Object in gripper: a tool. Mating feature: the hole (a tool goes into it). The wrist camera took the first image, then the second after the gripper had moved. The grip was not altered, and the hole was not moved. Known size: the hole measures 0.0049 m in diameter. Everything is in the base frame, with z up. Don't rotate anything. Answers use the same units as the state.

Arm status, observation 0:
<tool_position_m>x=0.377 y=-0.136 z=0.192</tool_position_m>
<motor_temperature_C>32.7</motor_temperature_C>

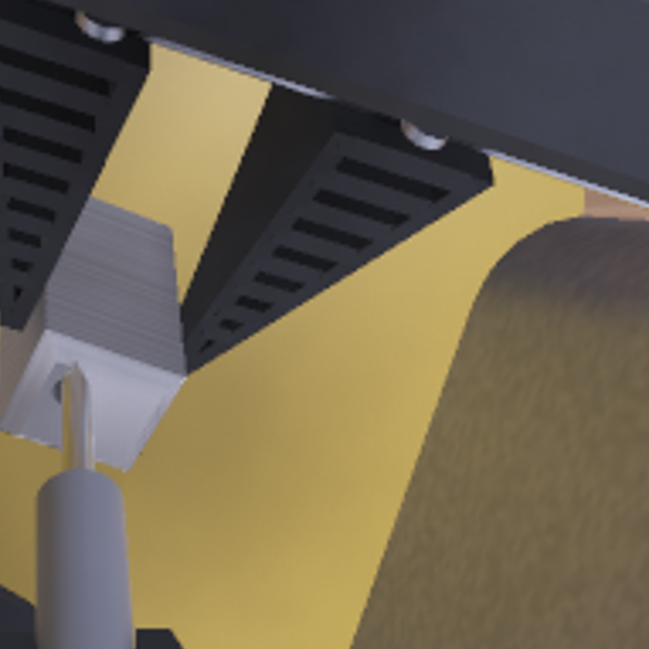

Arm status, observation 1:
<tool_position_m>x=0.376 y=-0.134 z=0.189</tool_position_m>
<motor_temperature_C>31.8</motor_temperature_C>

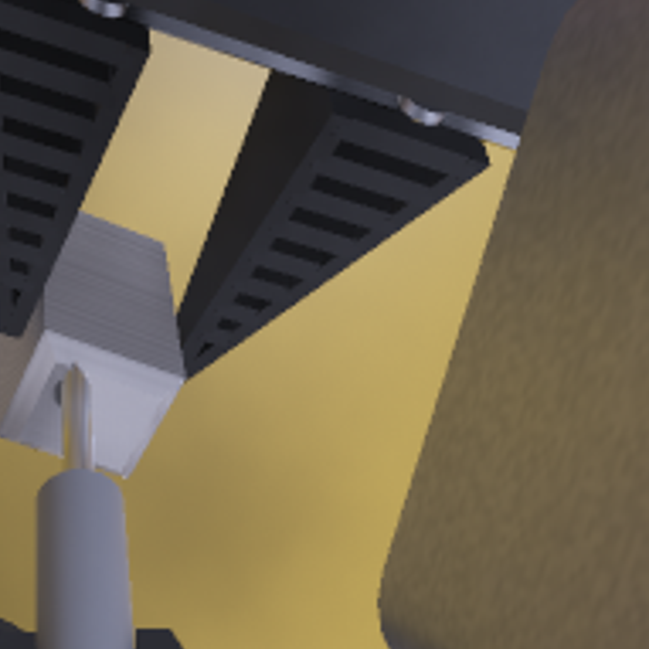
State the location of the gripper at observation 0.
x=0.377 y=-0.136 z=0.192
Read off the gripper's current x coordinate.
0.376 m
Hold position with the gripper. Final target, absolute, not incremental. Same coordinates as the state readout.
x=0.376 y=-0.134 z=0.189
